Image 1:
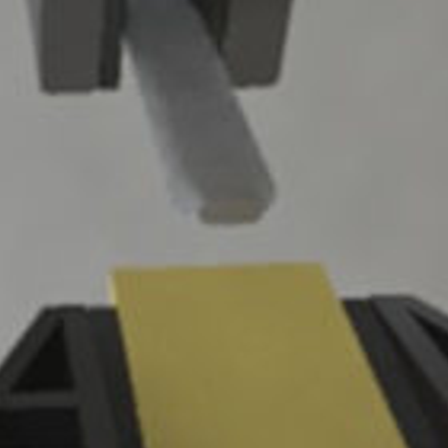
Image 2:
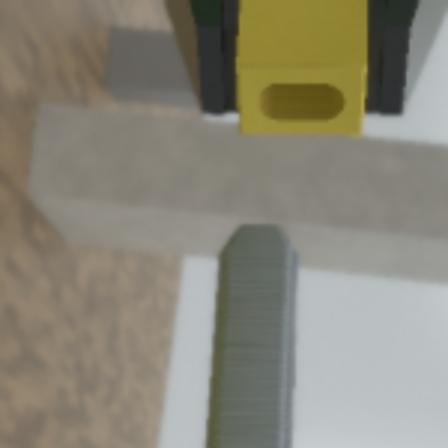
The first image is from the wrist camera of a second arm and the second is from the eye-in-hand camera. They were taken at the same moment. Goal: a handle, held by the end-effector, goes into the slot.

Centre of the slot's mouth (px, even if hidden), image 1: (213, 325)
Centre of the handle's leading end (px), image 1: (230, 212)
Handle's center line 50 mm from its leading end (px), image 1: (165, 35)
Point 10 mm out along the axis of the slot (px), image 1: (197, 269)
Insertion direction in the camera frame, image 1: [0.00, 0.38, -0.93]
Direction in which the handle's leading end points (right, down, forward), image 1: [0.00, 0.38, -0.93]
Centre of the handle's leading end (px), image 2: (260, 231)
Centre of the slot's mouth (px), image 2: (301, 102)
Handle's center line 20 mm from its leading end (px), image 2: (252, 374)
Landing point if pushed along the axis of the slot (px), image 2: (267, 100)
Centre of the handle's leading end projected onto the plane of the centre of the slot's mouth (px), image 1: (269, 320)

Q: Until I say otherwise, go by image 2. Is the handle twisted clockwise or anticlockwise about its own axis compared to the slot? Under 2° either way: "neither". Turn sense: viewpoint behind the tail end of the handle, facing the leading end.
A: neither
